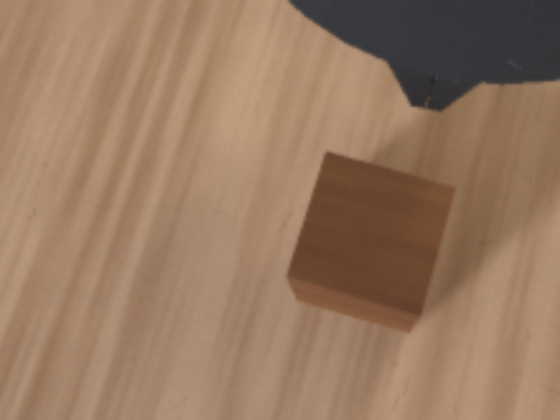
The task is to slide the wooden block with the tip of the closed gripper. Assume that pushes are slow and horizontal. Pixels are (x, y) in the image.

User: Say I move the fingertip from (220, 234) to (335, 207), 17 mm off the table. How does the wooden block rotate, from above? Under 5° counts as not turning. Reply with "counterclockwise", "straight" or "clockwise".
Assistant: clockwise
